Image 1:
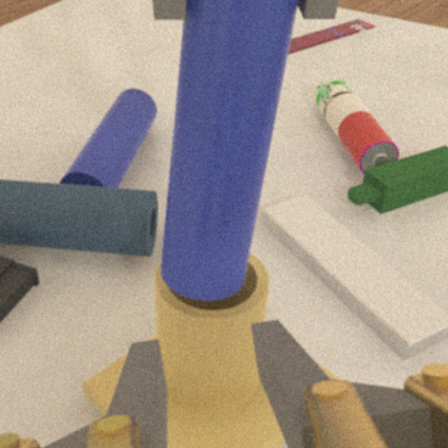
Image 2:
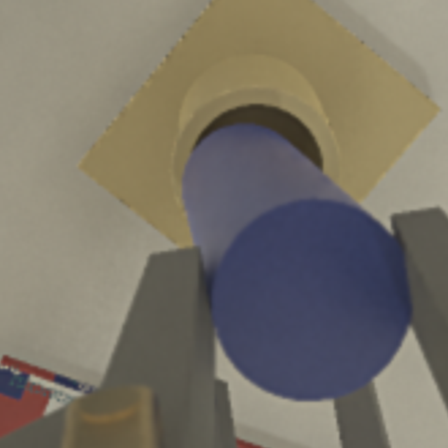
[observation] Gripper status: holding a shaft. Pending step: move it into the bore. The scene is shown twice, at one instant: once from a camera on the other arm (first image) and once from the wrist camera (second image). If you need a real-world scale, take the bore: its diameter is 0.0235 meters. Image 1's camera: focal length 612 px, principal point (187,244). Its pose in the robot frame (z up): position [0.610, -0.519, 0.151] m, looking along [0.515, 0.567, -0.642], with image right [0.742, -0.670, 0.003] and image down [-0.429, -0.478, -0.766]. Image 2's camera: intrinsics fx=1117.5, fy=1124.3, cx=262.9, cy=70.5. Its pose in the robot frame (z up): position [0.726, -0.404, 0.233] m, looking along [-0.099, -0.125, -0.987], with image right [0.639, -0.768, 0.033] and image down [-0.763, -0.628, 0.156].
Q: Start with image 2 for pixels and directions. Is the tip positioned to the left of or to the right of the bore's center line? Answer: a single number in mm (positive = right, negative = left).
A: -2
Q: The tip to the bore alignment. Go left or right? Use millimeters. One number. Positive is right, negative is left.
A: 2
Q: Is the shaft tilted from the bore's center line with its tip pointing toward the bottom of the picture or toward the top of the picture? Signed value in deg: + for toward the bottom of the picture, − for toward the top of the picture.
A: 6
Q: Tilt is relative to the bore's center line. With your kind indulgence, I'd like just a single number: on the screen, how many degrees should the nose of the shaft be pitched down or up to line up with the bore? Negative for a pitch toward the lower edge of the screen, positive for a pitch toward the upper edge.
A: +6°
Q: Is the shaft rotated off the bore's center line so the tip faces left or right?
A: Left
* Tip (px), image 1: (202,272)
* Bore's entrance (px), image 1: (211,277)
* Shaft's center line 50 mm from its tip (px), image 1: (229,80)
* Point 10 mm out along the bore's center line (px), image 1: (212,247)
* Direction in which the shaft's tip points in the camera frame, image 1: [-0.10, 0.82, 0.57]
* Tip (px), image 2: (244,186)
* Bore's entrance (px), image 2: (256,170)
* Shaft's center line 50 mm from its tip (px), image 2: (282,249)
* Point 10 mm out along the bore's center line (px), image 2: (257,185)
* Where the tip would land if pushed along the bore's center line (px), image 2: (243,182)
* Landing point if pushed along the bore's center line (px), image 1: (202,281)
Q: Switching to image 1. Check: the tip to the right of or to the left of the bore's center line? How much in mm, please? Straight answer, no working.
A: Left, 2 mm
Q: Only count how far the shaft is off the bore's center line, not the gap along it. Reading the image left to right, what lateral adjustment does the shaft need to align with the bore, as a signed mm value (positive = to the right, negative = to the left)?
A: +2 mm
